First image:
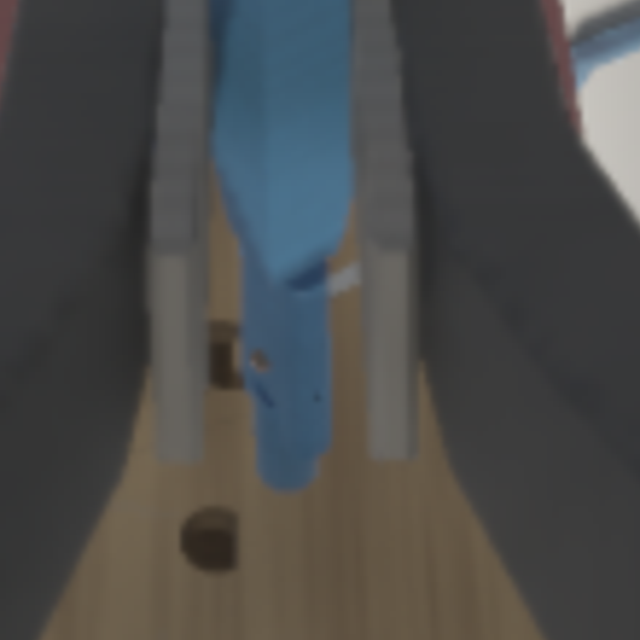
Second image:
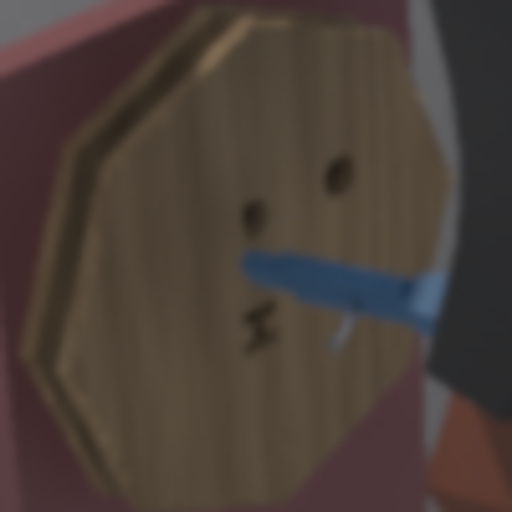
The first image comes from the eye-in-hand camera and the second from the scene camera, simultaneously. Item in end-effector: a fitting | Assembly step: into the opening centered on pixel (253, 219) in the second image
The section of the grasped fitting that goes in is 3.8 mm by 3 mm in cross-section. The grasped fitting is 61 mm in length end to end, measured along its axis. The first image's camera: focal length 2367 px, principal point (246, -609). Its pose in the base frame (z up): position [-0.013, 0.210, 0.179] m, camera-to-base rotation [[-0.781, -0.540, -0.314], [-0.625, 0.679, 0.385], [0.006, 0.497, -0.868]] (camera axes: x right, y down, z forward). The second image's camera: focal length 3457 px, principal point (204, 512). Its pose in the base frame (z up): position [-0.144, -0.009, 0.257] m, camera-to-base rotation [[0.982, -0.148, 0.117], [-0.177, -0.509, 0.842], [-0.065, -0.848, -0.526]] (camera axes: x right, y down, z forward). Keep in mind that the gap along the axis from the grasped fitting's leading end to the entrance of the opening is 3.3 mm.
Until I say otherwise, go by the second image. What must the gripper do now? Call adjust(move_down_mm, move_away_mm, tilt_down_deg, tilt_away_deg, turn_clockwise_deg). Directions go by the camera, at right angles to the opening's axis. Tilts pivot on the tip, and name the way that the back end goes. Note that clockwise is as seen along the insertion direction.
adjust(-4.7, 1.5, 8, -1, 32)
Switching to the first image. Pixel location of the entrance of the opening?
(215, 539)
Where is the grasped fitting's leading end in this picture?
(287, 463)
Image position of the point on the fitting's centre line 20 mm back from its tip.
(284, 262)
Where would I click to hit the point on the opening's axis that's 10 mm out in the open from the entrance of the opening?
(229, 430)
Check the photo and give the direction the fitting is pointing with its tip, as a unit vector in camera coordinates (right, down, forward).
[0.02, 0.81, 0.58]
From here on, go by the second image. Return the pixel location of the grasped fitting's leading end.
(250, 267)
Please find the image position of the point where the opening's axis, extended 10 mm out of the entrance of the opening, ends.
(321, 247)
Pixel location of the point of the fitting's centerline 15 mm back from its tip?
(363, 291)
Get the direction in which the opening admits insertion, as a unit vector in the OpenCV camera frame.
[-0.69, -0.34, 0.63]
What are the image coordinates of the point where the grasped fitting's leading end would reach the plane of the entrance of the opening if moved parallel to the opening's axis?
(227, 257)
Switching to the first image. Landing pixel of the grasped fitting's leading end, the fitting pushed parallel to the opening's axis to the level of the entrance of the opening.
(282, 499)
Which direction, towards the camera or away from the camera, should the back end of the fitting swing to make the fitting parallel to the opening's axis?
Away
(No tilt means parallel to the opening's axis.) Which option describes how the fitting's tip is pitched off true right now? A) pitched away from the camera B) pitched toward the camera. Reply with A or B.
A
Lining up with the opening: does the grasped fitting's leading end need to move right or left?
Left
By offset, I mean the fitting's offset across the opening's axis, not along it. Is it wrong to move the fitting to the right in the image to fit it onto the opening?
Yes
